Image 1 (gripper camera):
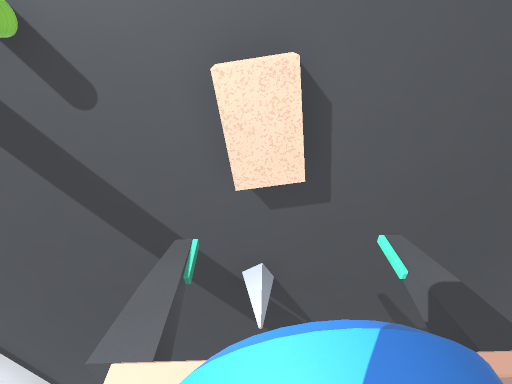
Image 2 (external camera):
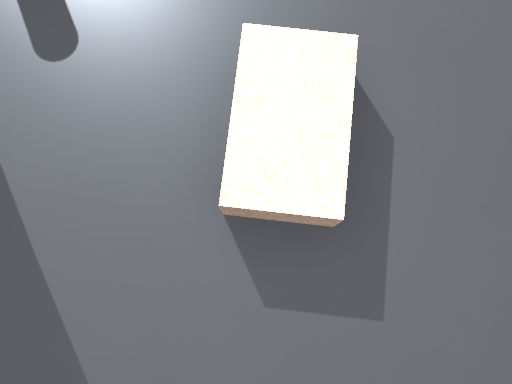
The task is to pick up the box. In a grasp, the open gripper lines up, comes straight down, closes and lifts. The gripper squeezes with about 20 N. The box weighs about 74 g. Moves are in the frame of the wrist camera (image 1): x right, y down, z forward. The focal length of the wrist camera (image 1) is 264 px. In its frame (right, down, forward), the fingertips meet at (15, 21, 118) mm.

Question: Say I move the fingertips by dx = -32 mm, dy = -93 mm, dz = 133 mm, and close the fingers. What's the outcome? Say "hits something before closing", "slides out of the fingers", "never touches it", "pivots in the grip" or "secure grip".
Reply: hits something before closing

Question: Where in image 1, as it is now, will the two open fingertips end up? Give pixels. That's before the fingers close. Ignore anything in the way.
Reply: (196, 117) and (280, 116)

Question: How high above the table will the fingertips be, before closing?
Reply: 17 mm

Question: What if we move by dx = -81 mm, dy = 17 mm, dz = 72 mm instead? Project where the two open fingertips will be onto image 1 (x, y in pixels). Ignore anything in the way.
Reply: (107, 246) and (219, 243)

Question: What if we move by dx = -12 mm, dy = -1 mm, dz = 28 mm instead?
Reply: (188, 230) and (332, 227)

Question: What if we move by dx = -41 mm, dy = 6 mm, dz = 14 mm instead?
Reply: (122, 249) and (282, 245)

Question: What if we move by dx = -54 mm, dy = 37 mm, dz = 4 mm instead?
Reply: (83, 320) and (258, 315)
